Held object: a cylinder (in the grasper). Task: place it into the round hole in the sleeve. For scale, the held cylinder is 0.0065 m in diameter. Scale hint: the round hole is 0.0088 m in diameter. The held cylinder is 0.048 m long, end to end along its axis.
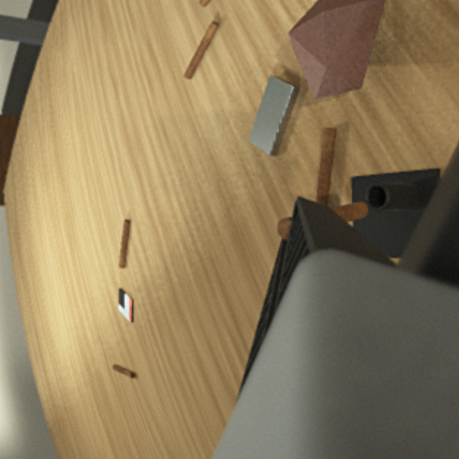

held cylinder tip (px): [360, 209]
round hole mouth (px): [376, 196]
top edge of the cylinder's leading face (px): [360, 201]
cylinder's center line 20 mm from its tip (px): [334, 216]
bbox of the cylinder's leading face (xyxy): [353, 201, 368, 218]
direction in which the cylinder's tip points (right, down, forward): [0.56, -0.06, 0.83]
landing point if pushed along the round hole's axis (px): [374, 209]
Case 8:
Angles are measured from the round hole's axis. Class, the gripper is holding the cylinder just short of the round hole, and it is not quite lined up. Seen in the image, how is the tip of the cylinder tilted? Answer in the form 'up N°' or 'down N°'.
up 6°
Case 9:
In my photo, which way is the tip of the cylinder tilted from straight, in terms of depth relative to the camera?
Away from the camera
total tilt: 11°
